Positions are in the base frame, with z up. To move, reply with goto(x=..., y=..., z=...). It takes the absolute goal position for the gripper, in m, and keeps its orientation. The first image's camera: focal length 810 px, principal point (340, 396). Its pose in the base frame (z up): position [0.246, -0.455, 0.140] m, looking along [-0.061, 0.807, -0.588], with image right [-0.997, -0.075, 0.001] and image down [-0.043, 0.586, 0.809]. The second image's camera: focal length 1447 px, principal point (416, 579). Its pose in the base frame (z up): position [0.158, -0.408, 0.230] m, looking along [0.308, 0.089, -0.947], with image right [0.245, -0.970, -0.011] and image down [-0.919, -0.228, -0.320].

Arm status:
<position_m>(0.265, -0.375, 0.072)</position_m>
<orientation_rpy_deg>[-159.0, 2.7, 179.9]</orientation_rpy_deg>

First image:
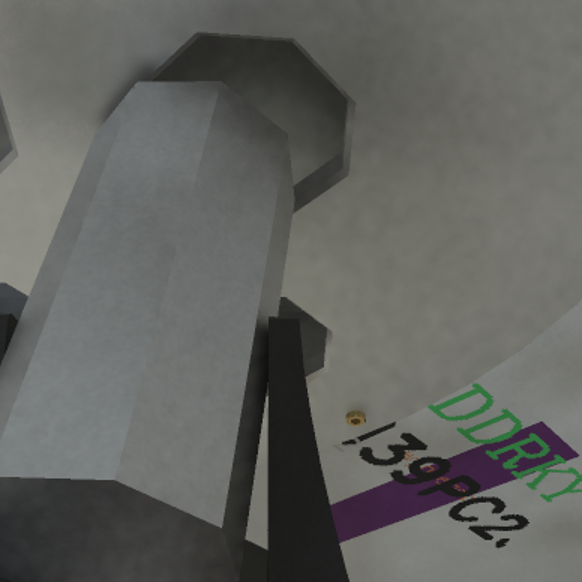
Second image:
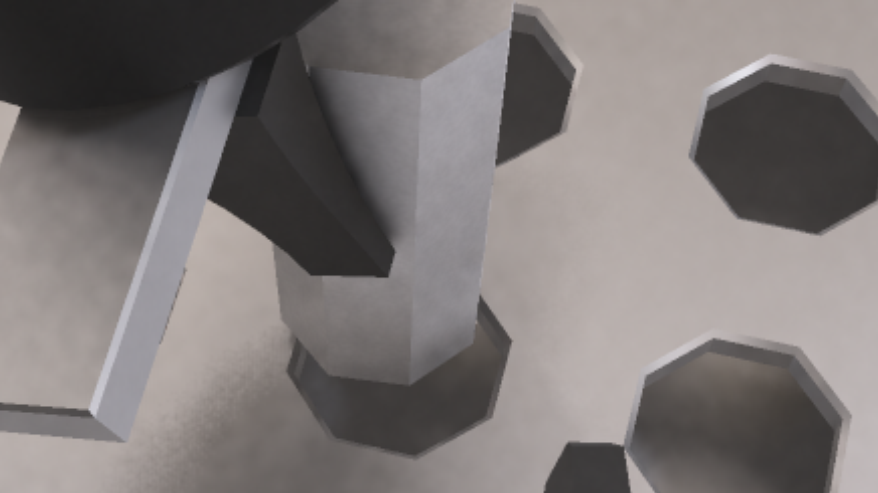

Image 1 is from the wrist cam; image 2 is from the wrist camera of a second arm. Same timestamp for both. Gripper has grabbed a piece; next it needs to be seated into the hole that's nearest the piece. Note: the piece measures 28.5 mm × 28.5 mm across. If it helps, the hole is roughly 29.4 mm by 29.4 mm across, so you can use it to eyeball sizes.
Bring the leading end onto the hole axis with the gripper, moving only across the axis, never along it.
goto(x=0.258, y=-0.379, z=0.072)
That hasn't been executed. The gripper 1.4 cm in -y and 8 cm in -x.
goto(x=0.185, y=-0.389, z=0.072)
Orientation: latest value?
[-159.0, 2.7, 179.9]
